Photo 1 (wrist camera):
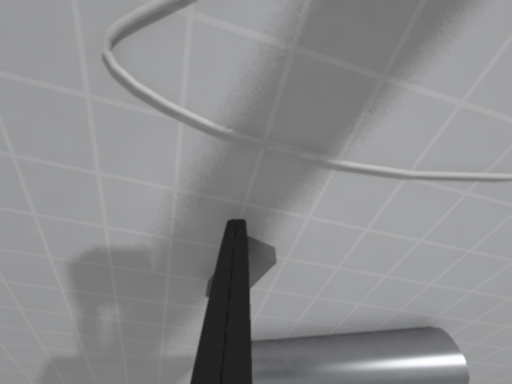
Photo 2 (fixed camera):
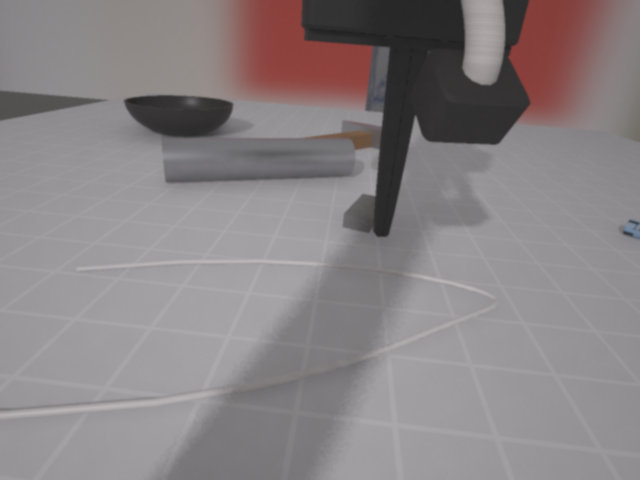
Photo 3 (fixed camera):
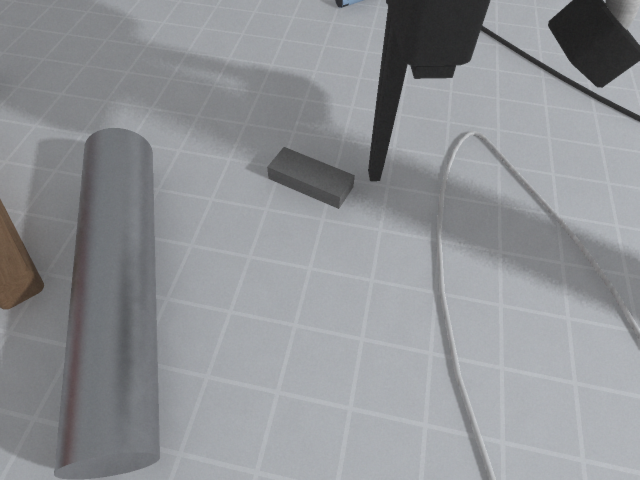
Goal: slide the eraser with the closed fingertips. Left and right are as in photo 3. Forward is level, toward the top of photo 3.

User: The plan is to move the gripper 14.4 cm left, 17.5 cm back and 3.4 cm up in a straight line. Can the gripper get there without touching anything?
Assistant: No
